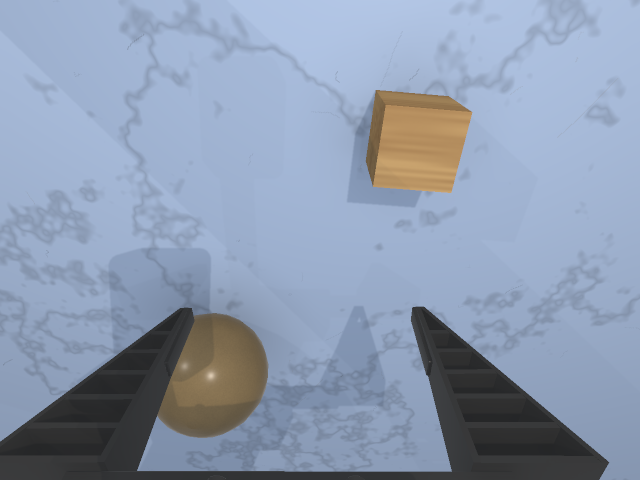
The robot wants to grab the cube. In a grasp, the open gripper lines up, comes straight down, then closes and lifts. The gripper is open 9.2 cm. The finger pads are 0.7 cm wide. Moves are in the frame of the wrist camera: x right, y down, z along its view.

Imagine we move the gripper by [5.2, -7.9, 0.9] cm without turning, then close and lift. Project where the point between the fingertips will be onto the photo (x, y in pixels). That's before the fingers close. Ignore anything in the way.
[419, 133]

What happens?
It's held firmly, and lifts cleanly.

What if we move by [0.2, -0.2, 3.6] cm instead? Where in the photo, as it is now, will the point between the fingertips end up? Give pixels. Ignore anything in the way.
[309, 297]

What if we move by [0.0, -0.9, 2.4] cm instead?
[304, 285]

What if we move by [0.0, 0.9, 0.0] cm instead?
[302, 334]

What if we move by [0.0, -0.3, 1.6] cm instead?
[303, 299]
